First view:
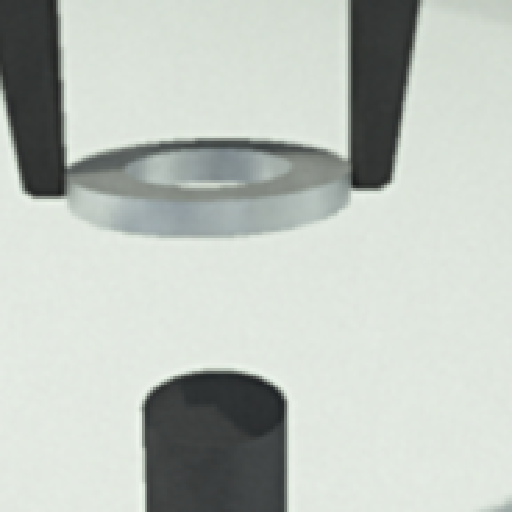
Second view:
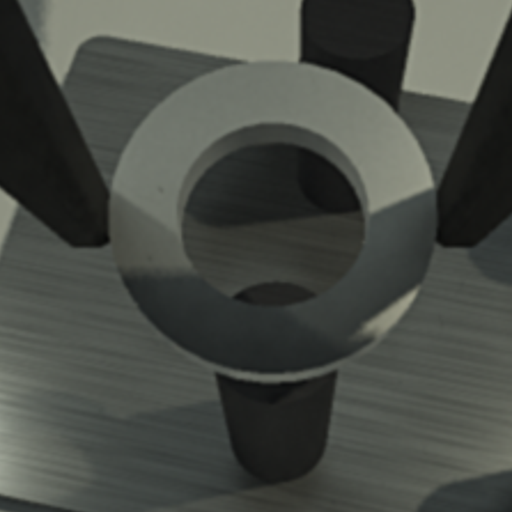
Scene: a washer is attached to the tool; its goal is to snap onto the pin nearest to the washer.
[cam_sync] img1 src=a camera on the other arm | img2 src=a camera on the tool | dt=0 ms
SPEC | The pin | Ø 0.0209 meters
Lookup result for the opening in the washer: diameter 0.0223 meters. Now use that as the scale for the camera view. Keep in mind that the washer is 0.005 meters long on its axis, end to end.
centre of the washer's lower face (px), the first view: [209, 201]
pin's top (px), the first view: [214, 406]
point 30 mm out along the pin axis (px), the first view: [211, 214]
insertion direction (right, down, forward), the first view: [0.00, 0.93, 0.36]
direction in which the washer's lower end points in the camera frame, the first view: [0.01, 0.98, 0.20]
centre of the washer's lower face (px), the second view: [273, 228]
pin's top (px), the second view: [275, 341]
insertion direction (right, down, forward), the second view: [0.00, 0.30, 0.95]
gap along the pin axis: 32.3 mm
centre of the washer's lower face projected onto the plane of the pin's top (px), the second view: [276, 337]
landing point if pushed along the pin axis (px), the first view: [213, 408]
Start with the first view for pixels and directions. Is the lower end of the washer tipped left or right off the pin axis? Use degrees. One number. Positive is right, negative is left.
0
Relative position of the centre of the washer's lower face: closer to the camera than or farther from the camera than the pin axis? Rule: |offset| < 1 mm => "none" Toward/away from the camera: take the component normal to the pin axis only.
none
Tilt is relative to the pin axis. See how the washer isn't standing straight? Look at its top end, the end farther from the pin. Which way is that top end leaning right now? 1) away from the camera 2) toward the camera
1
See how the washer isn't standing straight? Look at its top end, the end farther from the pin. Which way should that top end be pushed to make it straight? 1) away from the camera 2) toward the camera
2
